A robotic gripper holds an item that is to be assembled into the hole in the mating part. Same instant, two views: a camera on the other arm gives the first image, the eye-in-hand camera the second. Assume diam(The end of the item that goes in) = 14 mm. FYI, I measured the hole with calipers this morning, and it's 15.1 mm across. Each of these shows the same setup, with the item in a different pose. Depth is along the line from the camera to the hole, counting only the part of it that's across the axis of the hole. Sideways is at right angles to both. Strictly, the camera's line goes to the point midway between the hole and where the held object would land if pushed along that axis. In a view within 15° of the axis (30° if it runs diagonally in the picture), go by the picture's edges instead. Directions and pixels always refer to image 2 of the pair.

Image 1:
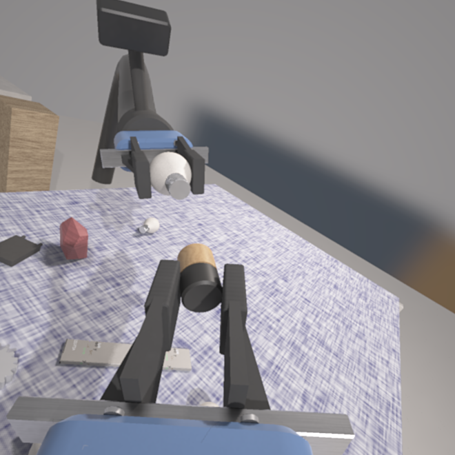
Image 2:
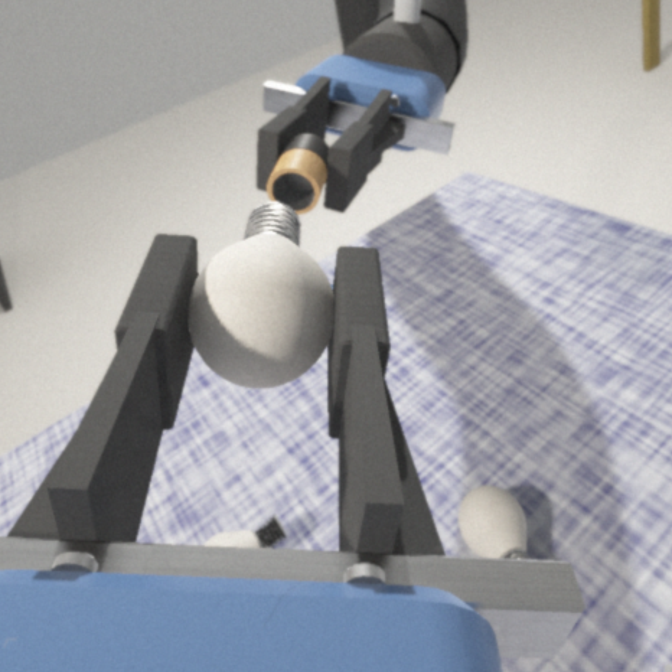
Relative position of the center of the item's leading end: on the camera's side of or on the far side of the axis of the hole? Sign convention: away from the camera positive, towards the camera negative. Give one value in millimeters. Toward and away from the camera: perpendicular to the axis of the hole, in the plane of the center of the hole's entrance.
-18.6
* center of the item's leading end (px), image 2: (274, 223)
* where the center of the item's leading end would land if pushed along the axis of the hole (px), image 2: (309, 146)
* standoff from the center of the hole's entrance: 47.6 mm

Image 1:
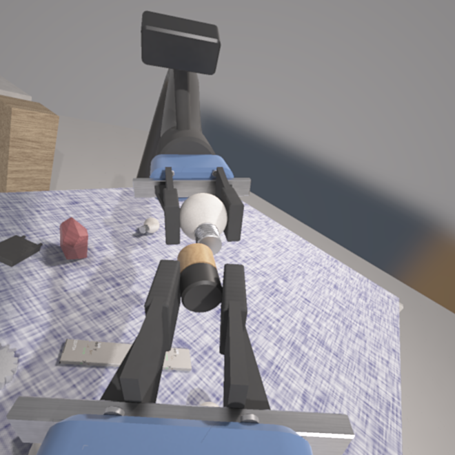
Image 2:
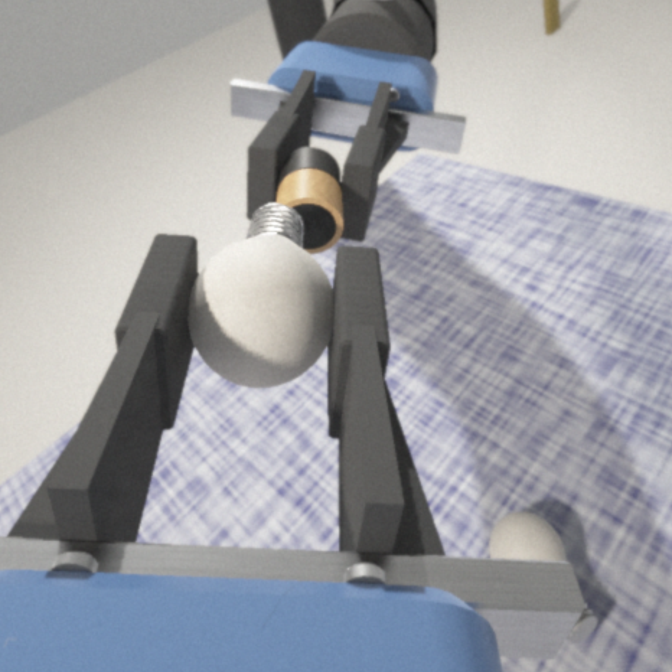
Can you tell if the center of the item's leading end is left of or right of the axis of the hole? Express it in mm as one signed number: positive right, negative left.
-8.2
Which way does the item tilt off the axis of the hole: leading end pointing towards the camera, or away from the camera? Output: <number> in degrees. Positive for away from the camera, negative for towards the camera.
1
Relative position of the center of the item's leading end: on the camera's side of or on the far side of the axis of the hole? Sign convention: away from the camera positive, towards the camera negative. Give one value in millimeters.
-3.3
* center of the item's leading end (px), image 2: (276, 225)
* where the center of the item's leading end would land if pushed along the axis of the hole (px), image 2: (278, 214)
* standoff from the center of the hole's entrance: 5.2 mm
